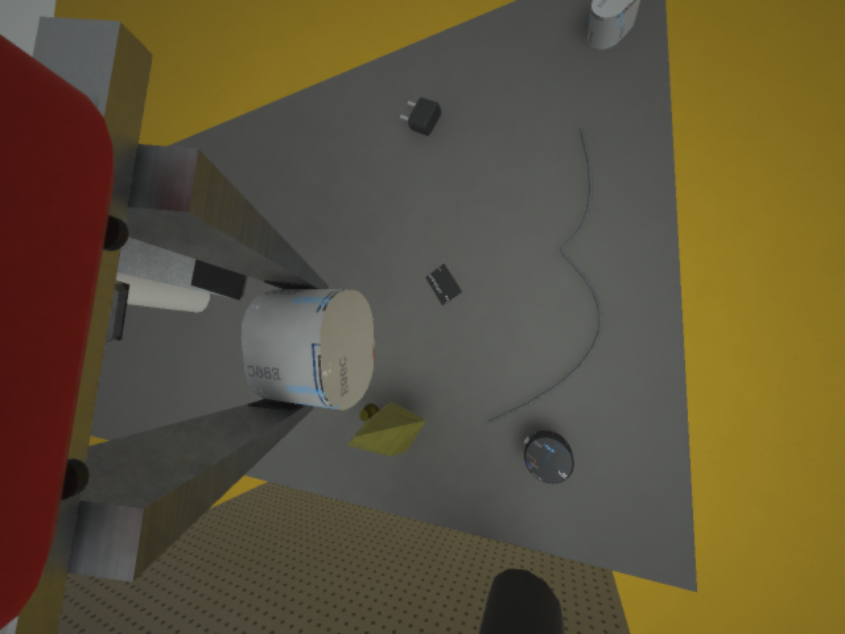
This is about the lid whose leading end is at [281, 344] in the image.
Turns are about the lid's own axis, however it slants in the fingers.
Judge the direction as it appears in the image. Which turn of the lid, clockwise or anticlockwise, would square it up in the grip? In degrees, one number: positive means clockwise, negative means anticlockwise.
13
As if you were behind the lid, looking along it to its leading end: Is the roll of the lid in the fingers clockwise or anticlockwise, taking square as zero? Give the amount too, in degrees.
anticlockwise, 13 degrees
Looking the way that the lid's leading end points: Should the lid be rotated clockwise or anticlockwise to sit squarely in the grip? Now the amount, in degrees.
clockwise, 13 degrees
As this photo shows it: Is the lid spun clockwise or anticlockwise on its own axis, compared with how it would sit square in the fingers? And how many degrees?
anticlockwise, 13 degrees
